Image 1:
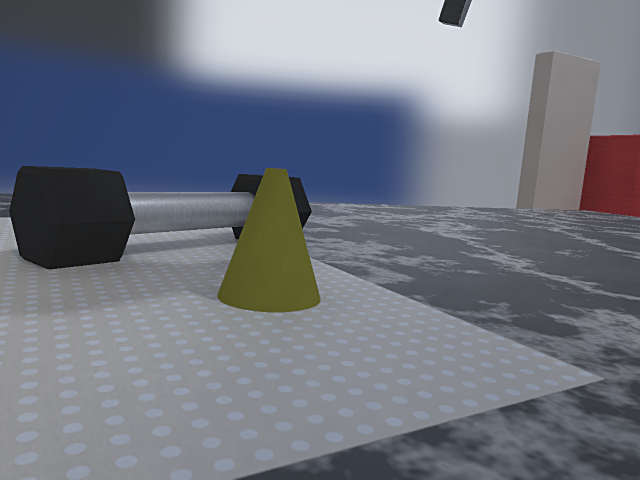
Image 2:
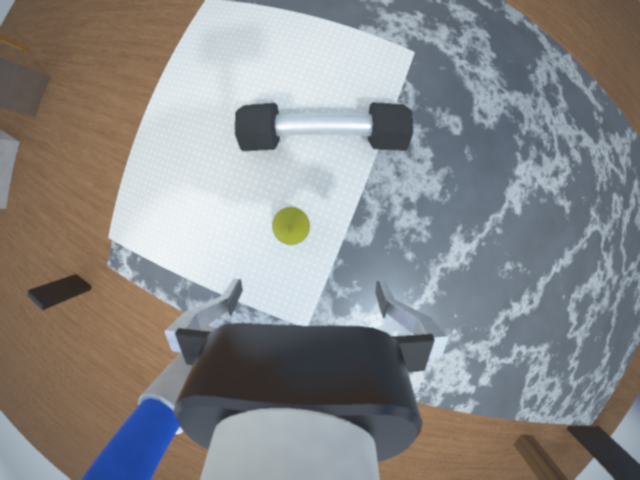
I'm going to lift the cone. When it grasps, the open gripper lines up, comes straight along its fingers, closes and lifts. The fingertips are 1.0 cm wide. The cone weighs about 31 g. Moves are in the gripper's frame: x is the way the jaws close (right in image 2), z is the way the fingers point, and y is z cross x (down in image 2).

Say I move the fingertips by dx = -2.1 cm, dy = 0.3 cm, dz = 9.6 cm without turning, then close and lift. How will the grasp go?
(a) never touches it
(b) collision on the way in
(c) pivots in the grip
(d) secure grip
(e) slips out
e

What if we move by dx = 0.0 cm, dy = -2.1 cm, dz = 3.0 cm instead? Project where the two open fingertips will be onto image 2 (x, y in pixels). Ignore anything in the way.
(249, 241) and (371, 242)

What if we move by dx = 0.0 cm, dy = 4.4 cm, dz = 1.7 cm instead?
(254, 317) and (367, 319)

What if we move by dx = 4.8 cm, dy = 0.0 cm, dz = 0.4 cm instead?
(308, 283) and (435, 282)

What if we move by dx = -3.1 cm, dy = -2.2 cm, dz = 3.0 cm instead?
(212, 240) and (332, 241)
